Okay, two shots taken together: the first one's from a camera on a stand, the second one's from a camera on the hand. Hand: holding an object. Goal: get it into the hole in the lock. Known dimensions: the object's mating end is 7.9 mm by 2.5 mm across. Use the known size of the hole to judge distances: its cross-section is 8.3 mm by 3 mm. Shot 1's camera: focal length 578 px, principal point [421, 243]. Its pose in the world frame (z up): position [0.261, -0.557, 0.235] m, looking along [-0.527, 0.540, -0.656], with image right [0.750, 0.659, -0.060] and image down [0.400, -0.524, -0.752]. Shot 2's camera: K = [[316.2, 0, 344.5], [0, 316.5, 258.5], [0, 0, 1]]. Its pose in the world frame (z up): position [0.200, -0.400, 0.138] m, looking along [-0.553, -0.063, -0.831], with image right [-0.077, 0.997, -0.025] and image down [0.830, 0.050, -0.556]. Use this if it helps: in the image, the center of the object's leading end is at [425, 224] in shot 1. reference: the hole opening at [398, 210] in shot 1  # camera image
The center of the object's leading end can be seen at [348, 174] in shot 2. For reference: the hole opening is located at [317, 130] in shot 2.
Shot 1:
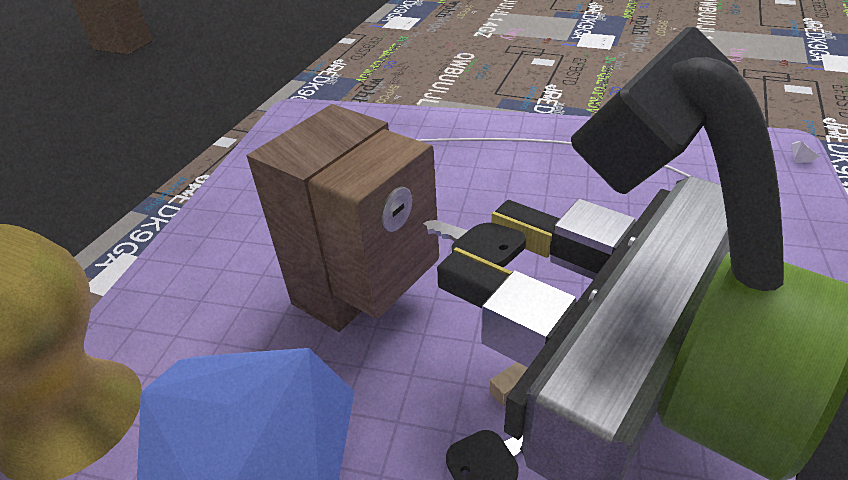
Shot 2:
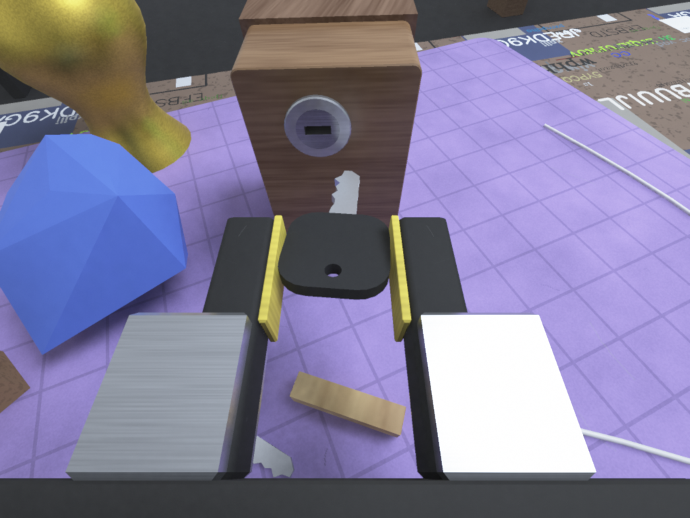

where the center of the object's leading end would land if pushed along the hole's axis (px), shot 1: [412, 219]
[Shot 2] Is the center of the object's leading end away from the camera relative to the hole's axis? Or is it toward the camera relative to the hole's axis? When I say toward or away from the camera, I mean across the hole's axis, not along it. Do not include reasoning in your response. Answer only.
away
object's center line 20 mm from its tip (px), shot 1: [458, 235]
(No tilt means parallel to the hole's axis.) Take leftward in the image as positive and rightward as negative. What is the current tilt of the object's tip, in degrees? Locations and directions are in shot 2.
-5°
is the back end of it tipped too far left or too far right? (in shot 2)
left
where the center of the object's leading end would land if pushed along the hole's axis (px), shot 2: [348, 159]
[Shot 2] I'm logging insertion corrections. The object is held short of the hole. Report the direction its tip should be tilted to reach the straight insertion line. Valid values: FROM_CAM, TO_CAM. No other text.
TO_CAM
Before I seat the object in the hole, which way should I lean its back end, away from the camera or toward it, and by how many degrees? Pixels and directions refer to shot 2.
Away from the camera, by 10 degrees.
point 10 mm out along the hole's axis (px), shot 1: [416, 217]
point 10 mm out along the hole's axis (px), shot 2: [316, 150]
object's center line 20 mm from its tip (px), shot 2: [342, 211]
